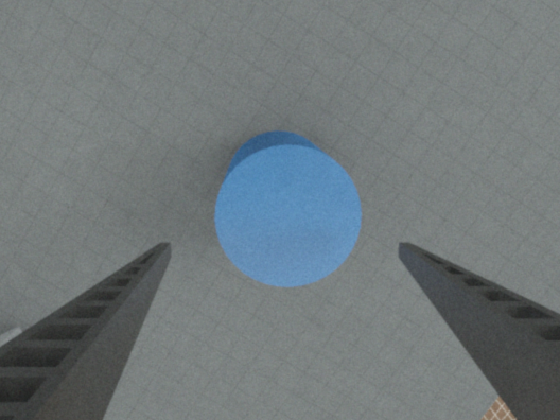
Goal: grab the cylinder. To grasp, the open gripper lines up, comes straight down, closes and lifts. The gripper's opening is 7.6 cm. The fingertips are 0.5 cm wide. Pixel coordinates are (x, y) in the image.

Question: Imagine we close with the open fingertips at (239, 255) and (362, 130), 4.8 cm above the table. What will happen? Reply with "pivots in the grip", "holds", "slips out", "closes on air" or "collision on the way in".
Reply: holds
